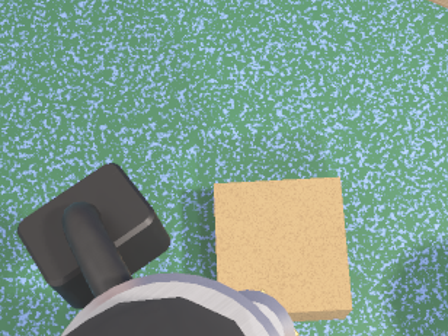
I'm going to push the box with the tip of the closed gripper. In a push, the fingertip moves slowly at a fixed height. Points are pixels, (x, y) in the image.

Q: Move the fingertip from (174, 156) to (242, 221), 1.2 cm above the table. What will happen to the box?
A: It slides along with almost no turn.
